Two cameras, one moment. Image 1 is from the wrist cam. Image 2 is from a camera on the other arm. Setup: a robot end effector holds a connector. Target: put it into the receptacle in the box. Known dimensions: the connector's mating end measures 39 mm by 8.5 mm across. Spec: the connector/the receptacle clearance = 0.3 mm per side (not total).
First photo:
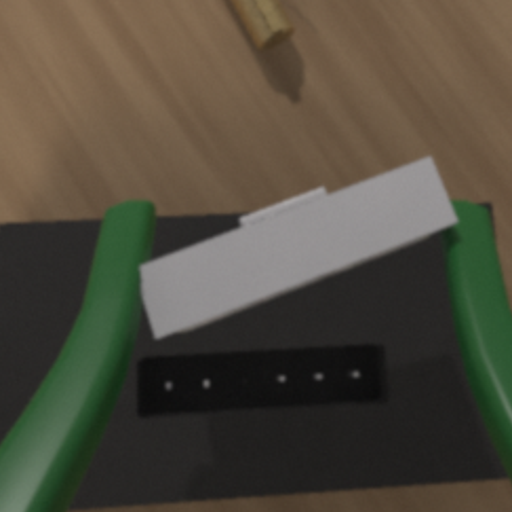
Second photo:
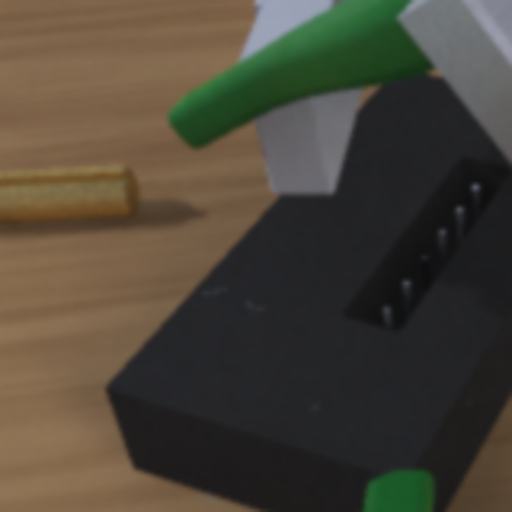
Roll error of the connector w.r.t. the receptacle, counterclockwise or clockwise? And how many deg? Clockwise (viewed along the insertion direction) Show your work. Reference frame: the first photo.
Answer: Across its leading end, its midline runs from (172, 304) to (419, 209)
Matched to the receptacle, that would run from (165, 263) to (429, 249)
So it's rolled about 17° counterclockwise
Final answer: Counterclockwise, 17°

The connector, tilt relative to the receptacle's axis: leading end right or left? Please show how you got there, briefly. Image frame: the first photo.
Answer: Leading end at (297, 256)
20 mm back along its center line: (297, 245)
If it were straight, that would be at (310, 242)
The difference has a component of 13.6 px left
At about 7.81 px/mm, that's 13.6 / 7.81 = 1.7 mm
Its rear end leans asin(1.7 / 20) = 5° that way, so its leading end points right
Final answer: Right

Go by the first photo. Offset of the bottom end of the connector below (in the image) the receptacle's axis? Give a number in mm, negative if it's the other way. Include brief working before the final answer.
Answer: Leading end at (297, 256), receptacle at (263, 380)
Gap along the axis ≈ 15.9 mm
Pushed straight in, it lands at (289, 264)
Its miss has a component of 115.4 px up in the image
Scale that way ≈ 6.52 px/mm
Offset = 115.4 / 6.52 = 17.7 mm
Final answer: -17.7

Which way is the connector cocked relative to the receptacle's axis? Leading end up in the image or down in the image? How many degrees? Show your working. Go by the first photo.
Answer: Leading end at (297, 256)
20 mm back along its center line: (297, 245)
If it were straight, that would be at (310, 242)
The difference has a component of 3.2 px down in the image
At about 8.02 px/mm, that's 3.2 / 8.02 = 0.4 mm
Its rear end leans asin(0.4 / 20) = 1° that way, so its leading end points up in the image
Final answer: Up, 1°

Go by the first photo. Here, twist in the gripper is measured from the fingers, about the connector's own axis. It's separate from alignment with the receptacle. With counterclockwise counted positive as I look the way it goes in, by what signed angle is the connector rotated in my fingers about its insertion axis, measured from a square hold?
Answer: 20°

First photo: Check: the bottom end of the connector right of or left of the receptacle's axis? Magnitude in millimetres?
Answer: Right, 4.0 mm
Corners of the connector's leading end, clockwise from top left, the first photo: (163, 276), (408, 182), (430, 236), (181, 333)
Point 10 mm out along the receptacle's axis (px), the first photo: (267, 382)
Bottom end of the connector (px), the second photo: (330, 104)
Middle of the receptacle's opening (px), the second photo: (433, 236)
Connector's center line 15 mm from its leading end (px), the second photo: (313, 16)
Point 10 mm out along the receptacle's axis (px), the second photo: (427, 181)
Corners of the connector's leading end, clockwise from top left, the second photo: (327, 25), (381, 26), (333, 196), (270, 194)
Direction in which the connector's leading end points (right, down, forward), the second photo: [0.03, 0.70, 0.71]
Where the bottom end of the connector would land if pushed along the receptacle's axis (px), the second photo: (343, 192)

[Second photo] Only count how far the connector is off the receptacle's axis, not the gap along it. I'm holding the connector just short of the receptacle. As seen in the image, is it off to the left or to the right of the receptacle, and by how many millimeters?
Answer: To the left, 12.3 mm

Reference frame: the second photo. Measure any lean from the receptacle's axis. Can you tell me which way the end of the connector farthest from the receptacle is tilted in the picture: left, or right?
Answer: Left
